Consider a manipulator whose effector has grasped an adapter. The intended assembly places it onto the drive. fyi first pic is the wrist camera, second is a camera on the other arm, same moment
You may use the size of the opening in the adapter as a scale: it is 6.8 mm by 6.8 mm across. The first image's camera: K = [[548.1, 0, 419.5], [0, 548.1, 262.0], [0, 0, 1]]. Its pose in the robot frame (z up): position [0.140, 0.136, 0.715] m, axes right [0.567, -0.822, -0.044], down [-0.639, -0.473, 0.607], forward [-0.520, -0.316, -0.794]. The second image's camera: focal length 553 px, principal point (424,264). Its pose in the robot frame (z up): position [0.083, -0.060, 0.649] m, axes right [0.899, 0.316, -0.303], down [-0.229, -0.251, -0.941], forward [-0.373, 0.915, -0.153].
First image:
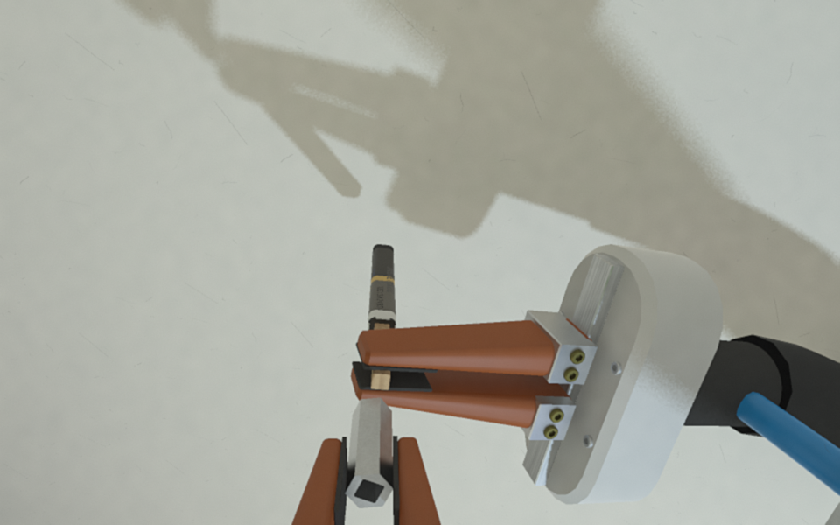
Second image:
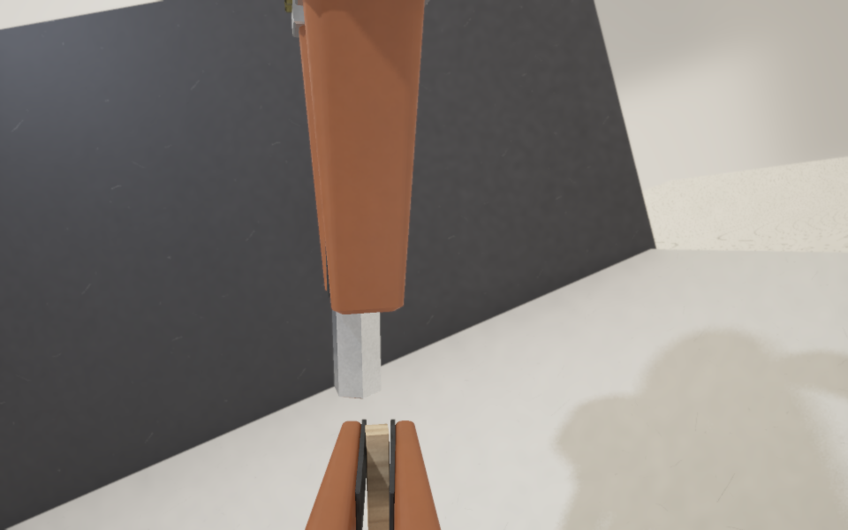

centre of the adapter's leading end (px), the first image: (372,412)
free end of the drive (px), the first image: (380,381)
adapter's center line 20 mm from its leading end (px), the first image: (370,452)
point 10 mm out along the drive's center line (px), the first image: (380,398)
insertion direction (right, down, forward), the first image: [-0.06, -0.36, 0.93]
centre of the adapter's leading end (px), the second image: (357,389)
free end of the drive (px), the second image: (377,429)
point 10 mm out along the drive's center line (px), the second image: (376,395)
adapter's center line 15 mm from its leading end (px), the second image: (356,337)
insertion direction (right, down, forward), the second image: [0.00, 0.98, 0.18]
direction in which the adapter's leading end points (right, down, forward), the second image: [0.00, 0.98, 0.18]
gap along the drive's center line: 11.2 mm
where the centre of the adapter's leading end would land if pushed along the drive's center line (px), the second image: (358,427)
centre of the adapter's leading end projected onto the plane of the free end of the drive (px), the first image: (372,393)
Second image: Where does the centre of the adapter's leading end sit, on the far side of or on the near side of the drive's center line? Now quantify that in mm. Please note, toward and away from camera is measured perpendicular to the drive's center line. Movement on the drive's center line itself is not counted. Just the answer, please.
2.1 mm to the far side
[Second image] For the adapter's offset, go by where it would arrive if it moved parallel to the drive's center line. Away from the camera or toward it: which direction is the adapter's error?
Away from the camera.
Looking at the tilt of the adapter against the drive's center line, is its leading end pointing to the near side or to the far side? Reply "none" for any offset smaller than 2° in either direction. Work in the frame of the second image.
none
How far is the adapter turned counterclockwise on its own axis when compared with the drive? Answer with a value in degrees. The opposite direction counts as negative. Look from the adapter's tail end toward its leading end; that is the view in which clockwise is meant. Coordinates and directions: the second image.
-19
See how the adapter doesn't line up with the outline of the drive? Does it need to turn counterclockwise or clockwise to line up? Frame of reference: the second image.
counterclockwise
